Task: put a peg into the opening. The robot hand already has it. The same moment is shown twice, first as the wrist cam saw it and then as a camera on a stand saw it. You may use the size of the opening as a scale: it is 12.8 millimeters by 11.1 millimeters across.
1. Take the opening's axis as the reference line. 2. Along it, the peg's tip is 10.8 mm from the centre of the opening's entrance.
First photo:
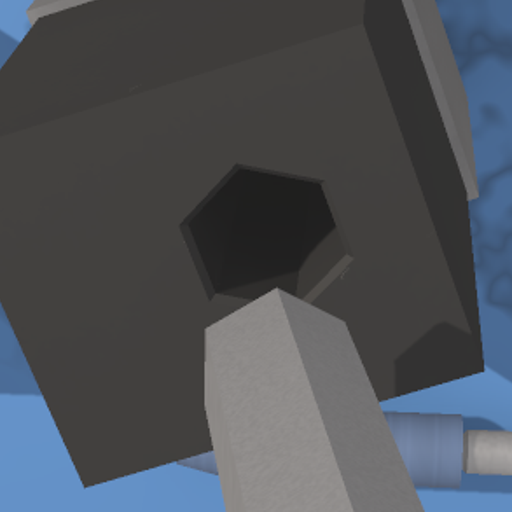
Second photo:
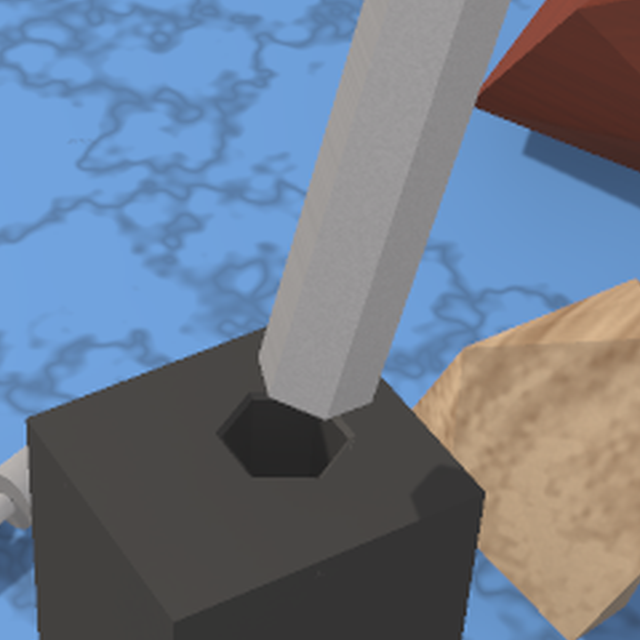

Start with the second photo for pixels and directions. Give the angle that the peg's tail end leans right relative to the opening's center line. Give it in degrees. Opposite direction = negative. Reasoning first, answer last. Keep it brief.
Tip at (313, 384)
30 mm back along its center line: (398, 119)
If it were straight, that would be at (332, 132)
The difference has a component of 65.8 px right
At about 11.64 px/mm, that's 65.8 / 11.64 = 5.7 mm
Its tail end leans asin(5.7 / 30) = 11° that way, so its tip points left
So: 11
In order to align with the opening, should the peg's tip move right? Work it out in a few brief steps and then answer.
Tip at (313, 384), opening at (285, 434)
Gap along the axis ≈ 10.8 mm
Pushed straight in, it lands at (307, 462)
Its miss has a component of 24.0 px right
Scale that way ≈ 10.02 px/mm
Offset = 24.0 / 10.02 = 2.4 mm
So: No
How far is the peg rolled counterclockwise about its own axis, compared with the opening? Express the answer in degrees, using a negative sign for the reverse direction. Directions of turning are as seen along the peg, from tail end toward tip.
-21
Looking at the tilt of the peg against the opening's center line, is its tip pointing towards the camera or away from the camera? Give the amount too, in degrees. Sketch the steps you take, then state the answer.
If it were straight, the peg would be seen about 46° from end-on
It's seen about 53° from end-on
Its tail end leans 53 - 46 = 7° away from the camera, so its tip points towards the camera
So: Towards, 7°
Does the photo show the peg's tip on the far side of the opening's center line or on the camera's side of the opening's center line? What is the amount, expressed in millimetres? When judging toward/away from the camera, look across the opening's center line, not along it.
Camera's side, 3.9 mm
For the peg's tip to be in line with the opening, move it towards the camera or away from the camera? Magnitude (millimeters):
Away, 3.9 mm
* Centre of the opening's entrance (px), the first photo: (266, 242)
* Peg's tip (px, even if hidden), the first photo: (273, 358)
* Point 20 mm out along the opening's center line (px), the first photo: (242, 369)
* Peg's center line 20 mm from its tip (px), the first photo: (317, 501)
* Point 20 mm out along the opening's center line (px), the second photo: (294, 284)
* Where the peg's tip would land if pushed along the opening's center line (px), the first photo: (284, 291)
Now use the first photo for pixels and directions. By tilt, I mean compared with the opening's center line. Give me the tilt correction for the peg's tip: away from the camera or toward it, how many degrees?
Toward the camera, 5°
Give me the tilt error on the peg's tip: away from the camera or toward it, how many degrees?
Away from the camera, 5°
